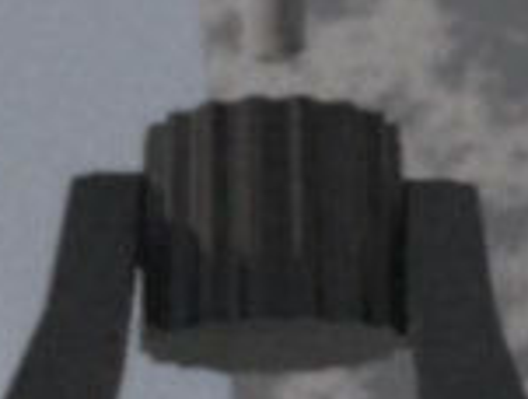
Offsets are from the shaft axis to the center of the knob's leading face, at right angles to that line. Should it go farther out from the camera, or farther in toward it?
Farther in toward the camera, 2.9 mm.
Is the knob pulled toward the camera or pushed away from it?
pushed
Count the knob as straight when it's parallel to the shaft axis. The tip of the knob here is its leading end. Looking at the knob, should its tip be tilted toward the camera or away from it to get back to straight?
toward
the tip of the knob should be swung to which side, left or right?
right
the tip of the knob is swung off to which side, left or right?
left
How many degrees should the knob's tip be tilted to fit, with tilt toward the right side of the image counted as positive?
2°
